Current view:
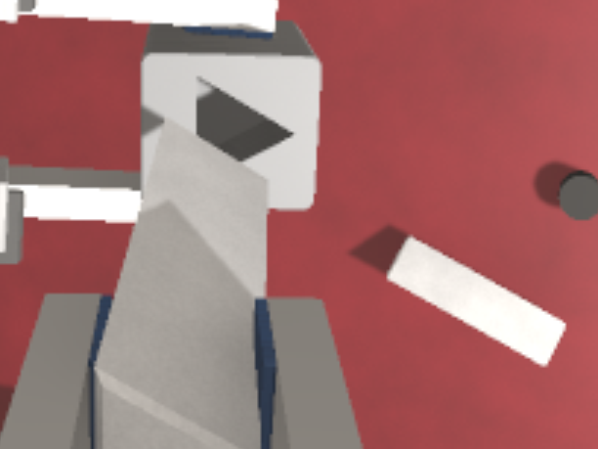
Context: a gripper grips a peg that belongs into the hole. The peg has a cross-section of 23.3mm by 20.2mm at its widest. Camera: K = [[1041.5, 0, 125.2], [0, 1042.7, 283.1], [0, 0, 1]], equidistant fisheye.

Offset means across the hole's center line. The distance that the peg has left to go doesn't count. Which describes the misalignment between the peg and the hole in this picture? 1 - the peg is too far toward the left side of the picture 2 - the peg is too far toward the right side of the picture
1
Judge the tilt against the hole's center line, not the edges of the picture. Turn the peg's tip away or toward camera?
away
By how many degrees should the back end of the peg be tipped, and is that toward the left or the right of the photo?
5°, toward the right.
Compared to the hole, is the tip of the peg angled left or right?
Right.
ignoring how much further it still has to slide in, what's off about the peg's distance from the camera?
it's too far
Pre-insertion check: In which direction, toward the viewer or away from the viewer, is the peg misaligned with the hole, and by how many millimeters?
Away from the viewer, 1.4 mm
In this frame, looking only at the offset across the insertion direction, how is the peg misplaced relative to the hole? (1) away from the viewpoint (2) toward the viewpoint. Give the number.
1
